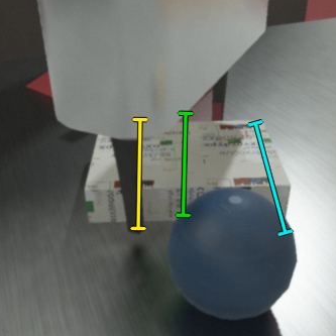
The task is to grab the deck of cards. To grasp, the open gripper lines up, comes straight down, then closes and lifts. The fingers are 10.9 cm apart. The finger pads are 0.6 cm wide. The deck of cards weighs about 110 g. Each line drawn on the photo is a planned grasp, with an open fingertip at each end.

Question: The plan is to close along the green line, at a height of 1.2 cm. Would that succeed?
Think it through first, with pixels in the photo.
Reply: Open fingertips: (183, 215) and (185, 113)
Way in: clear.
The fingers overlap it by 0.8 cm from their tips.
Width at the pads: 6.9 cm
Once gripped, the pads press on it head-on.
Weight: about 110 g
Center of mass: (184, 166), 0.1 cm horizontally from the middle of where it's gripped
The pads can hold that.
Answer: Yes
